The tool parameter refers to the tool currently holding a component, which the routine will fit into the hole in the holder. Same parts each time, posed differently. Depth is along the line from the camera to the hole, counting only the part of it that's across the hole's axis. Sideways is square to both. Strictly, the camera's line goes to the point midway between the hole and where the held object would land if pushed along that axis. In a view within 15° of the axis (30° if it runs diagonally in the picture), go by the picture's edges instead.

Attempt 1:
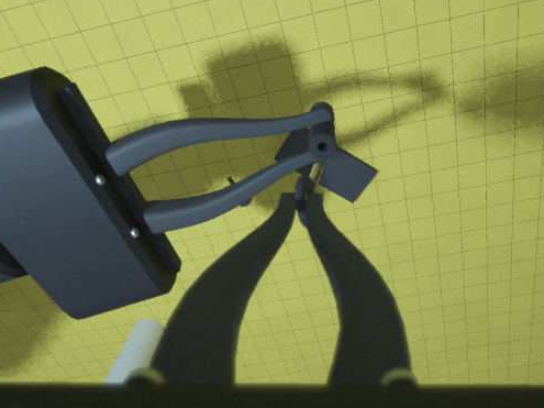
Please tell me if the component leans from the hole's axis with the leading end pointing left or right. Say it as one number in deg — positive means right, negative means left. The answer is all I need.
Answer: 9
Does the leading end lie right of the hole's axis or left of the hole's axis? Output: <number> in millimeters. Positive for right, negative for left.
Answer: -2.2

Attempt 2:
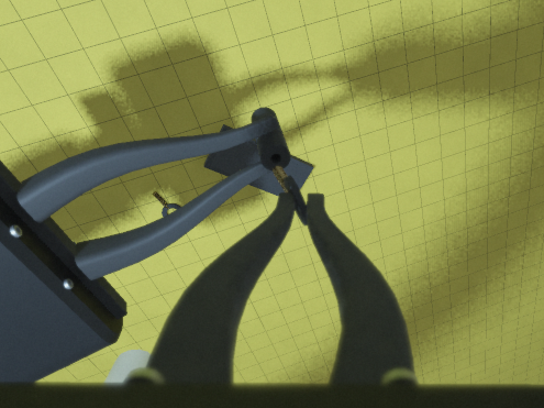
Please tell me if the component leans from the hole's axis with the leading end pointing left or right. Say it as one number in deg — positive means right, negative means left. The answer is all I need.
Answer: -8
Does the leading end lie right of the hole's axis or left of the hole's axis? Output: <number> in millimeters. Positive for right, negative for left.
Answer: -0.9

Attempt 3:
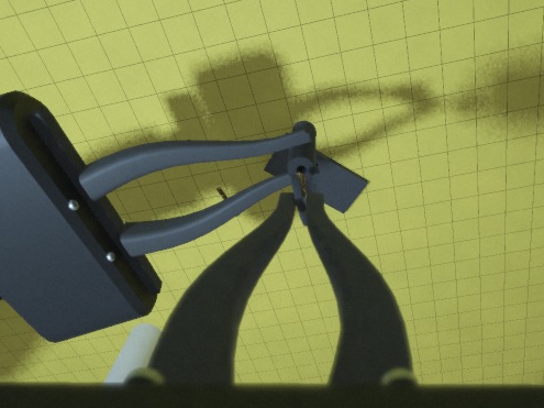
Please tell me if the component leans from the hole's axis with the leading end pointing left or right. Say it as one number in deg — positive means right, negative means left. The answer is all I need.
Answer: -2
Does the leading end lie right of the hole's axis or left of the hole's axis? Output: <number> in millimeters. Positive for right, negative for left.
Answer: -0.5

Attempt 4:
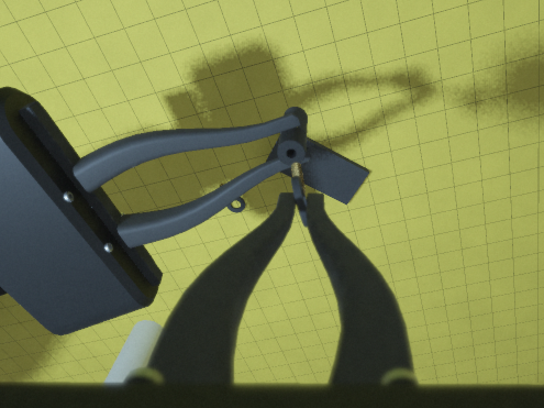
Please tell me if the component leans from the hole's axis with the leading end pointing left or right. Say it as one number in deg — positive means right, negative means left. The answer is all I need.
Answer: -7
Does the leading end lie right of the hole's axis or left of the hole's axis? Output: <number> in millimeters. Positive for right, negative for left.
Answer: 3.1

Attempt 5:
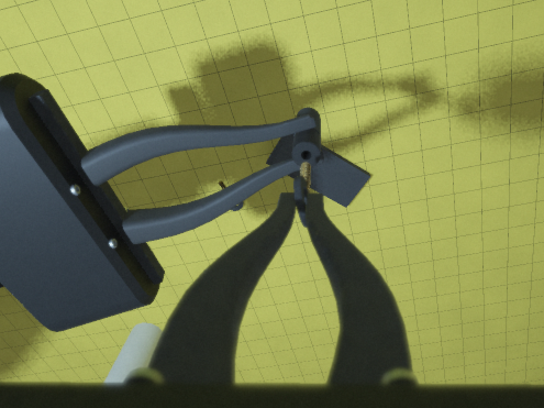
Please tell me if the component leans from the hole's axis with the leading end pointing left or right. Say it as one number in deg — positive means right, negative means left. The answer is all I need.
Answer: 0
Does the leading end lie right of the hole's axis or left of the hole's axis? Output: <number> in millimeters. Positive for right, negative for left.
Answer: 0.0

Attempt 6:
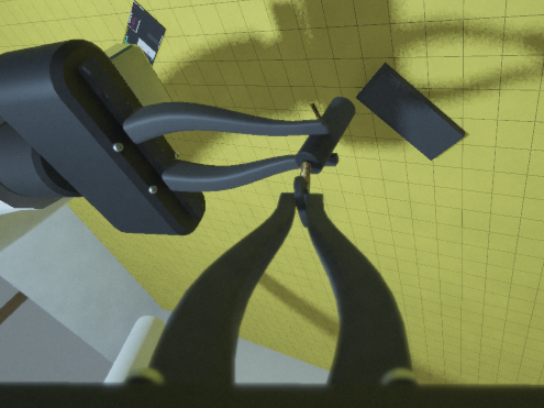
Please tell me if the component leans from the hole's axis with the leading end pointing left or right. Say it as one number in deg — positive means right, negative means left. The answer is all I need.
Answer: -14
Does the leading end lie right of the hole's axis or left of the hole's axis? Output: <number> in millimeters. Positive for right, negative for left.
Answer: -0.4

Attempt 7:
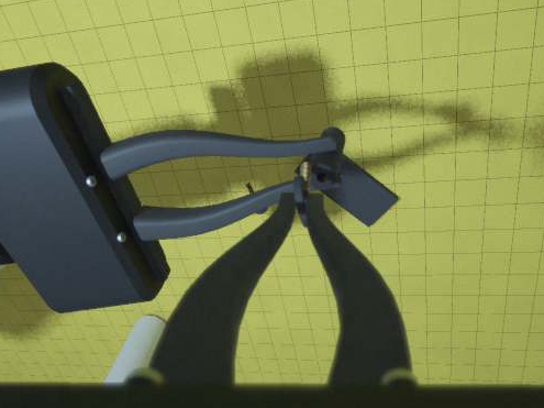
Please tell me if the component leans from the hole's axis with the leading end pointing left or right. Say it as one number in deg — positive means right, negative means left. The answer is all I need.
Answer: -9
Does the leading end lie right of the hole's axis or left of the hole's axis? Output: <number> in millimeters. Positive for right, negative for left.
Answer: -9.0
